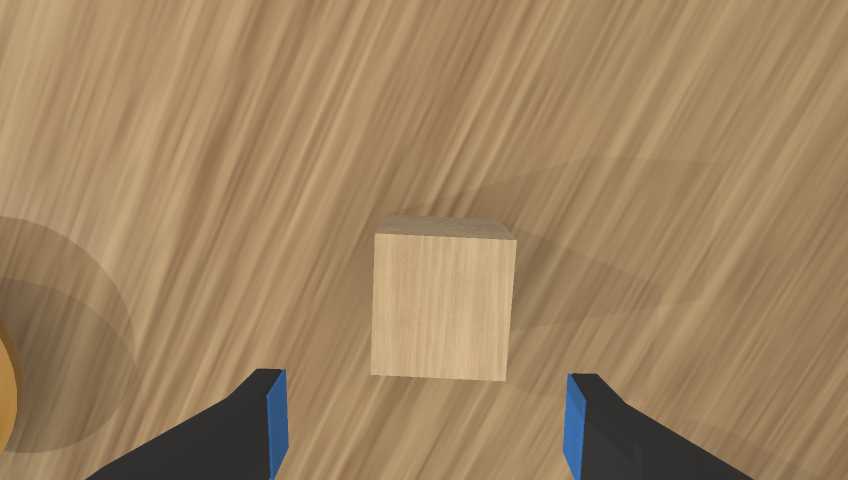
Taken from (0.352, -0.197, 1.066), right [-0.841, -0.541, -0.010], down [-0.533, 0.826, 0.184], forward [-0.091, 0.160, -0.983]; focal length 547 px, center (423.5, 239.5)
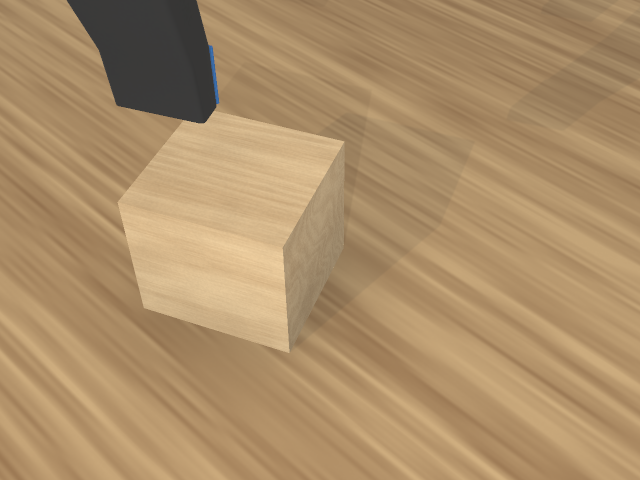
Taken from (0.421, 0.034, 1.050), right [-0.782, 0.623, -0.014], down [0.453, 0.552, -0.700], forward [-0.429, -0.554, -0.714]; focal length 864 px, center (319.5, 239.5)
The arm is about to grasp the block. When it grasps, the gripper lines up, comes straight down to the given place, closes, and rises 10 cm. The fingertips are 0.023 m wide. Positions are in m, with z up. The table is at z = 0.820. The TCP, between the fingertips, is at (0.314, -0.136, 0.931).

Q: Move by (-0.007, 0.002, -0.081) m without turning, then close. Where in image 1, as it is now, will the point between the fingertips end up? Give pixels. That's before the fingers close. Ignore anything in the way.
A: (438, 327)

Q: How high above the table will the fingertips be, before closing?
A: 0.031 m

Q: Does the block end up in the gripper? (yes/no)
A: yes
